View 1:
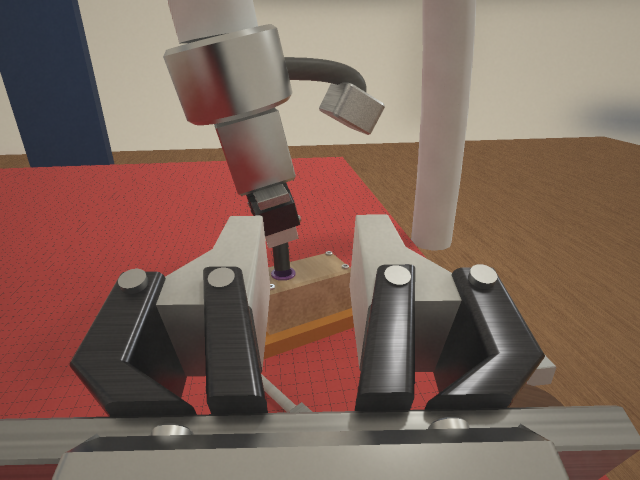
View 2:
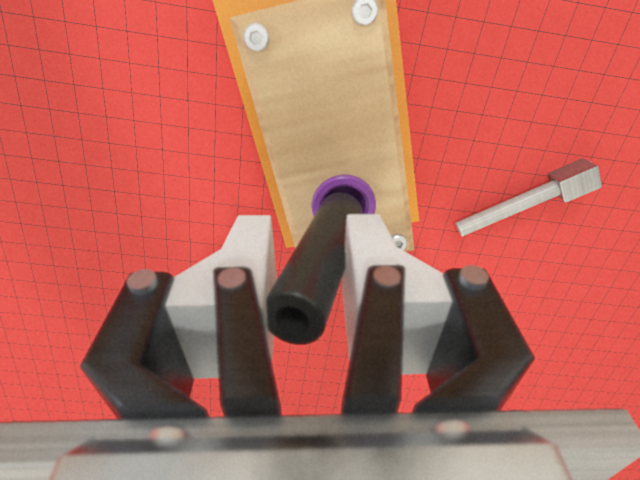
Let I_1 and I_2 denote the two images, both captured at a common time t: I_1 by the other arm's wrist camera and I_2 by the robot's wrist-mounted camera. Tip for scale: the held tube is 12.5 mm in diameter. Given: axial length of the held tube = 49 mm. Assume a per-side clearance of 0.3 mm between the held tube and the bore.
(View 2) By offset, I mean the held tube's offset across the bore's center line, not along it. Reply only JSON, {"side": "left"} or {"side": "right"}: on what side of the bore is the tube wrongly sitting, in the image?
{"side": "left"}
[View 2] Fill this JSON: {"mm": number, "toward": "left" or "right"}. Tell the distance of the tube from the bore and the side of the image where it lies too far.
{"mm": 1, "toward": "left"}
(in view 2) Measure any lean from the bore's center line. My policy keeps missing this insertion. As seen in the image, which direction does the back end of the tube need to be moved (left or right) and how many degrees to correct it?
Right, 15 degrees
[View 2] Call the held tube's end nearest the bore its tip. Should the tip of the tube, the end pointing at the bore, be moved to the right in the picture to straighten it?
No
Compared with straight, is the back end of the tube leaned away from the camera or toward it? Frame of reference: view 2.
Toward the camera
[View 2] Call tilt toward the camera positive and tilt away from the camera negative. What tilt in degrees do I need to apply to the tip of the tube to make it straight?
+3°
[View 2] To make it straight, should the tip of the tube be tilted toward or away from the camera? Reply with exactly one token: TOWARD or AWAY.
TOWARD
